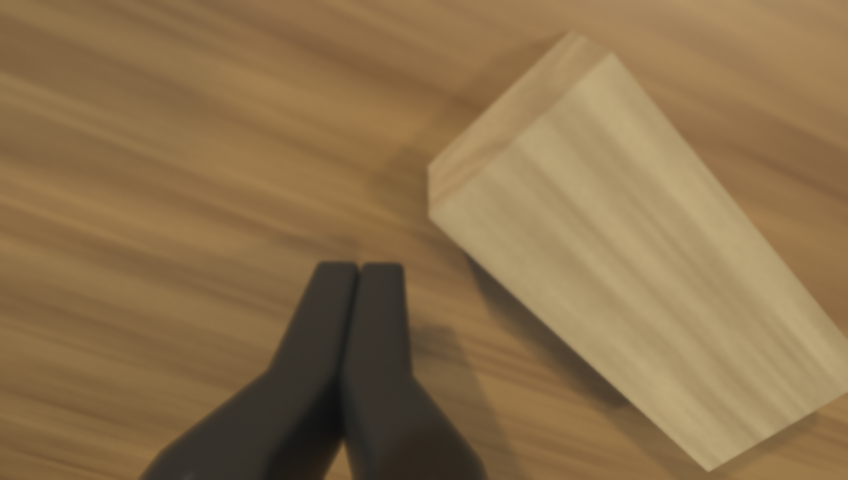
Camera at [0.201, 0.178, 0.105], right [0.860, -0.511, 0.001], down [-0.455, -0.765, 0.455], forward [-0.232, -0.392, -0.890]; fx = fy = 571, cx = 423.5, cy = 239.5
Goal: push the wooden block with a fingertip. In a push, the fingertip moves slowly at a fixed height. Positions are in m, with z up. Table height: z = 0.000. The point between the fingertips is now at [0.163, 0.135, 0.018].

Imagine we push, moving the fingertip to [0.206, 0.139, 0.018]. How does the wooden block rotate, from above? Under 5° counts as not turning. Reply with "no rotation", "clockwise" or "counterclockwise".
clockwise

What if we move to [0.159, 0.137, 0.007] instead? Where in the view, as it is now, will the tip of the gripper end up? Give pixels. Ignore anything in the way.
[348, 270]

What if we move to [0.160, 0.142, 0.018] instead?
[325, 276]
